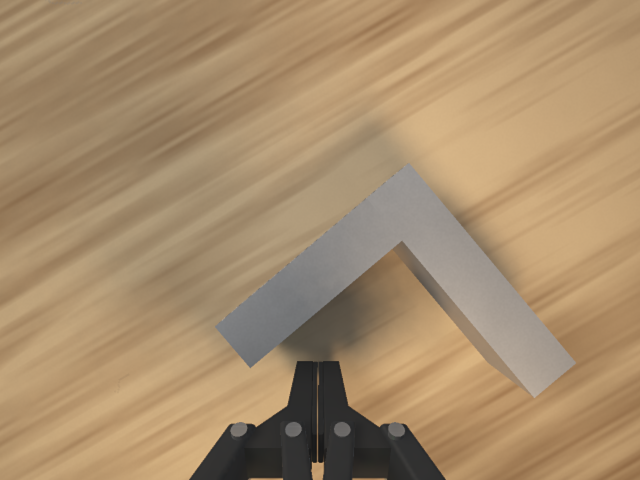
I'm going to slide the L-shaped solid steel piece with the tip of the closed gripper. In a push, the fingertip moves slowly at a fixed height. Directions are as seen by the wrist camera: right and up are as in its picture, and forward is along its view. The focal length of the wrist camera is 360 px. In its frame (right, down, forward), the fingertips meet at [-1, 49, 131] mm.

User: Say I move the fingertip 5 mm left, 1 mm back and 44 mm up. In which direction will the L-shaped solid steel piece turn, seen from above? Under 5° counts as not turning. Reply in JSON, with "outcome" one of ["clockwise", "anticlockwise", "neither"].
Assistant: {"outcome": "clockwise"}

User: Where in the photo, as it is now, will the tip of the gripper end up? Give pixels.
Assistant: [304, 253]

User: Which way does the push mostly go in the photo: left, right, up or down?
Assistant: up

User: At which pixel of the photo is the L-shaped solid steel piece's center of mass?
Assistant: [391, 276]

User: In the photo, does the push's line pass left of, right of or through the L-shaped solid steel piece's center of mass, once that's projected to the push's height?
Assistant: Left of it

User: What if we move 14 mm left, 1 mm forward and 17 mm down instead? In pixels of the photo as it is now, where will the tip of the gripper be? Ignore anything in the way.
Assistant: [278, 420]
